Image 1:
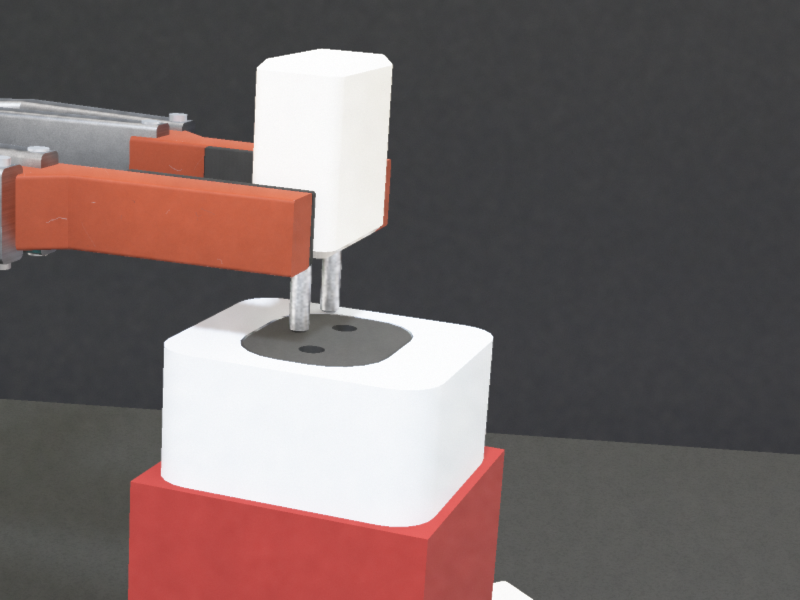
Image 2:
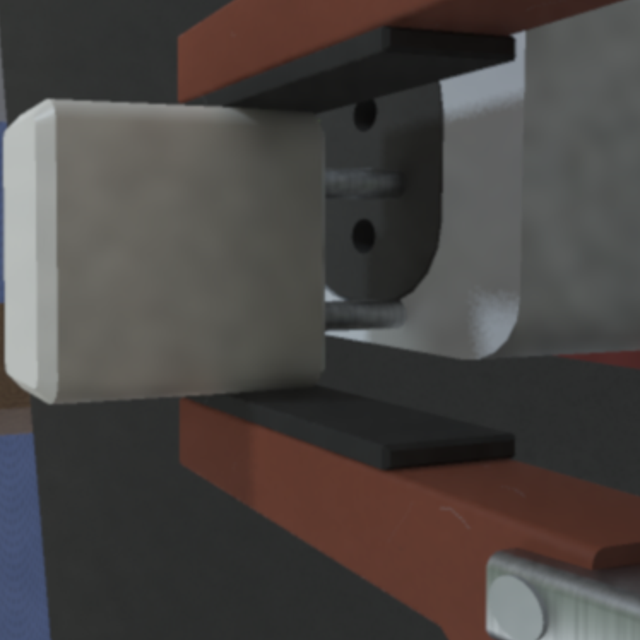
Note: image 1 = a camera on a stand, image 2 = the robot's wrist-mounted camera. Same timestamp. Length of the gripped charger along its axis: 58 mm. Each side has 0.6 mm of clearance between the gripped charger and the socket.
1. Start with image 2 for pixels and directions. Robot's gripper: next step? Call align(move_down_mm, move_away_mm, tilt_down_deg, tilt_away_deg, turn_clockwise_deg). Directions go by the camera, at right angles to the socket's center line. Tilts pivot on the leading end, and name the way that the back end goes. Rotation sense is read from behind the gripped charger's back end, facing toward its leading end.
align(-11.2, 8.3, 0, 0, 1)
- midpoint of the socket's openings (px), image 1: (328, 338)
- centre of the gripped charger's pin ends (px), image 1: (314, 320)
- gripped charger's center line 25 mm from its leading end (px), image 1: (320, 209)
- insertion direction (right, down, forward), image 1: [-0.06, 0.97, 0.25]
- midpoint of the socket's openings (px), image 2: (364, 175)
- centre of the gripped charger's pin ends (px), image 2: (398, 249)
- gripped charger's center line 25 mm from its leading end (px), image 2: (247, 250)
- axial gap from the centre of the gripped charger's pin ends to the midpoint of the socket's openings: 0.2 mm
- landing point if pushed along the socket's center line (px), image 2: (399, 249)
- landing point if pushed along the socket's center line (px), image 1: (314, 321)
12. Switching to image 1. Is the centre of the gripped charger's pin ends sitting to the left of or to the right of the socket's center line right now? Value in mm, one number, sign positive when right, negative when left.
-3.3
